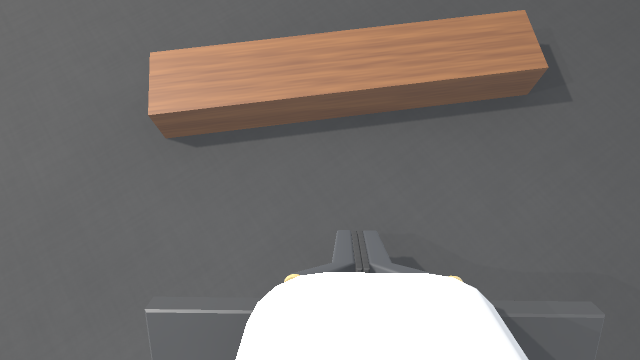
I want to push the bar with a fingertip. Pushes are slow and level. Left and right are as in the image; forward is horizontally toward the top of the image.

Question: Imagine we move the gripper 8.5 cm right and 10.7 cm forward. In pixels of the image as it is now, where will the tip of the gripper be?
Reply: [543, 4]

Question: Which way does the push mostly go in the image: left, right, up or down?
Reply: up

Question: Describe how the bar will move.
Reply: It slides, and turns counterclockwise by about 20° (seen from above).
